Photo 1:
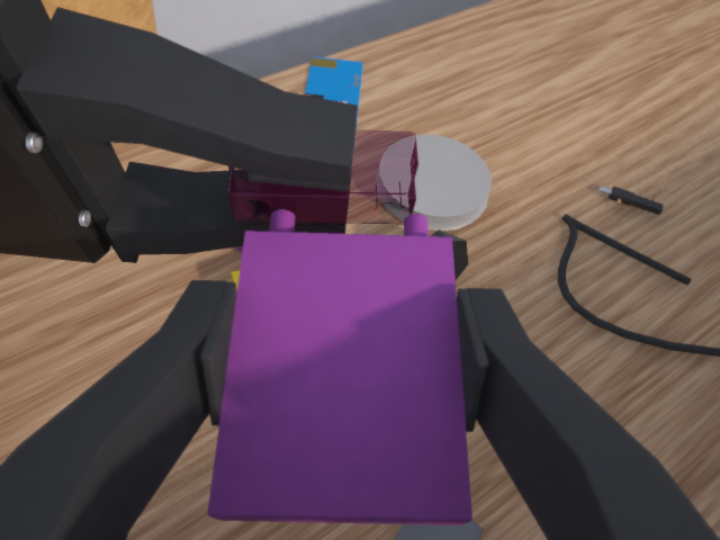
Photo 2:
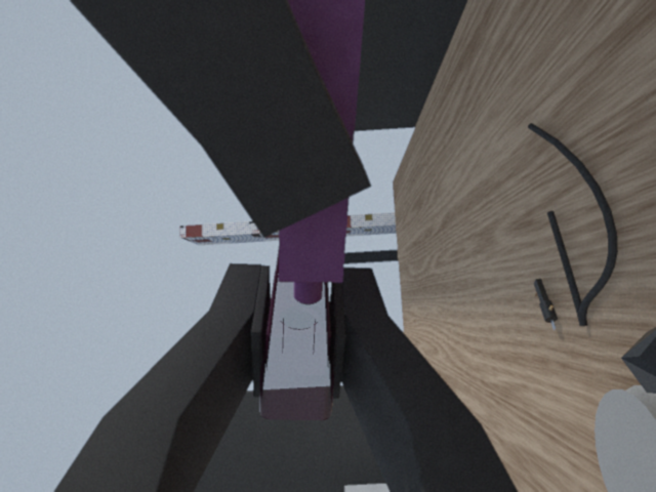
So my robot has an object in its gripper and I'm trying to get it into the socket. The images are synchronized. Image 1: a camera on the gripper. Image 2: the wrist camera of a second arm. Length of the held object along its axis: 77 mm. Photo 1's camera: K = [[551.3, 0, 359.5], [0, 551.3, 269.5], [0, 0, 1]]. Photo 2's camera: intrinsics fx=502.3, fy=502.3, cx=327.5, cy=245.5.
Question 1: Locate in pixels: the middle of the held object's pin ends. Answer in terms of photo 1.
(349, 216)

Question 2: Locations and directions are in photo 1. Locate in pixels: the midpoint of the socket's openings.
(323, 210)

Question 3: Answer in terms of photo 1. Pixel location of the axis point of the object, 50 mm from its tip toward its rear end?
(344, 394)

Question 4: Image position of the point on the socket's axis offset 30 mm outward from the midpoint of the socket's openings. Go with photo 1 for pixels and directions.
(322, 309)

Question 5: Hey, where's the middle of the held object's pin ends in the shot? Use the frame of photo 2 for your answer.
(305, 258)

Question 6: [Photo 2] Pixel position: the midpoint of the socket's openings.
(300, 276)

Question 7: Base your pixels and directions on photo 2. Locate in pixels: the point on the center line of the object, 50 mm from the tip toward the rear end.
(312, 60)

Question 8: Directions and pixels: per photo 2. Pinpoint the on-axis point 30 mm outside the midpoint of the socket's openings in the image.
(304, 160)

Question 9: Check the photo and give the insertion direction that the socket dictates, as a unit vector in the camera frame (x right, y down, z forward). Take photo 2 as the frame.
[-0.05, 0.90, 0.44]

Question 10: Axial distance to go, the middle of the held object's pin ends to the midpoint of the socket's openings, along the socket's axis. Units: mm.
1.2 mm

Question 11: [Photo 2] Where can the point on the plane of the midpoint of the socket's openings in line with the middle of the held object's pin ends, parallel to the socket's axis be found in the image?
(305, 262)

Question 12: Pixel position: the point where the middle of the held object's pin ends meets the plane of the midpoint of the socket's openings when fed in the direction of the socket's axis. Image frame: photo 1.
(349, 213)

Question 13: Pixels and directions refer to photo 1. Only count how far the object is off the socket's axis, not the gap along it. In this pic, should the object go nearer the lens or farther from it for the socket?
Nearer

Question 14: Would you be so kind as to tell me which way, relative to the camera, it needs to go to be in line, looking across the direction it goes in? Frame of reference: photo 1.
Toward the camera

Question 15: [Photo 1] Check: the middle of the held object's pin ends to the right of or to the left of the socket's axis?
right

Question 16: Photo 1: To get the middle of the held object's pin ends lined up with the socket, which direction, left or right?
left

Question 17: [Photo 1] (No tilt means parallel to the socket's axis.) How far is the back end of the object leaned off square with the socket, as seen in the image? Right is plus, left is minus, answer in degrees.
-2°

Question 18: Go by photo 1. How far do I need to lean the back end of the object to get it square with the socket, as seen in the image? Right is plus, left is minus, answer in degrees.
2°

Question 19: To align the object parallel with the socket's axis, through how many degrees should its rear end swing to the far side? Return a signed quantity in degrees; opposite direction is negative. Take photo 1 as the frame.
0

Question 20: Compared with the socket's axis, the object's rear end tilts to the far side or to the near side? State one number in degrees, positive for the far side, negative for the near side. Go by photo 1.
0

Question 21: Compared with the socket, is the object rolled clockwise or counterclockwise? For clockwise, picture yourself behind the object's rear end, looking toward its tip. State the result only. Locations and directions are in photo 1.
counterclockwise

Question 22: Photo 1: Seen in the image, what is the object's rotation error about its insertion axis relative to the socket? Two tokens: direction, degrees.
anticlockwise 2
